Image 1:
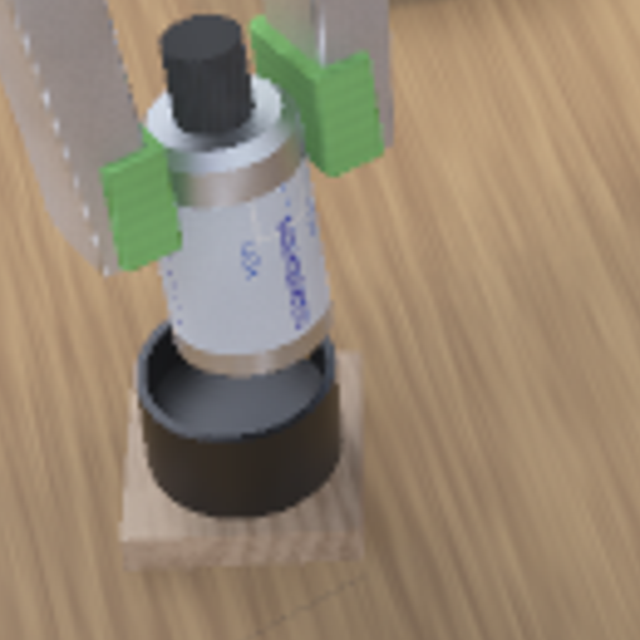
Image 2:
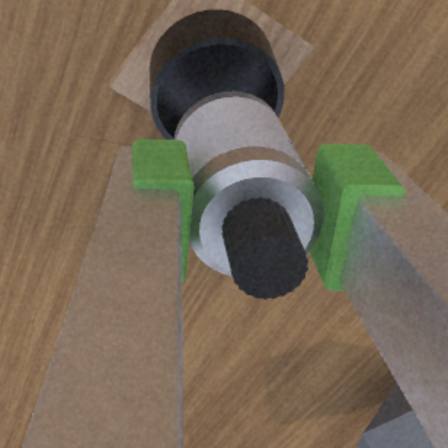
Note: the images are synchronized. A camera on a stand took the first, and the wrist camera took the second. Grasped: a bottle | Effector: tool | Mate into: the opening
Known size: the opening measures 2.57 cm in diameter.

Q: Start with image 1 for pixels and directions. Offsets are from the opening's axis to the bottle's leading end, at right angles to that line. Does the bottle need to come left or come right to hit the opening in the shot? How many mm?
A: Left, 3.3 mm
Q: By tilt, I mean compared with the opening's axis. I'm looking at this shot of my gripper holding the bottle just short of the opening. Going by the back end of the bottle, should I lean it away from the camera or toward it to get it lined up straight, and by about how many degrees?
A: Toward the camera, 8.0°
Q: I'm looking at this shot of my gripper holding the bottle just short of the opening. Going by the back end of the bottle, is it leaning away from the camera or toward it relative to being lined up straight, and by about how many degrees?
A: Away from the camera, 8.0°
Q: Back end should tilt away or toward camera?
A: toward
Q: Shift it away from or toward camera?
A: Away
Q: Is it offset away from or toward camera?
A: Toward
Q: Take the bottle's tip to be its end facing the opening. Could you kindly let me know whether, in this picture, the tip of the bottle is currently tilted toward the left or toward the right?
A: The tip is tilted toward the right.
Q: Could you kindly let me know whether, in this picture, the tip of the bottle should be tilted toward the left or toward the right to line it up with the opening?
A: The tip should be tilted toward the left.
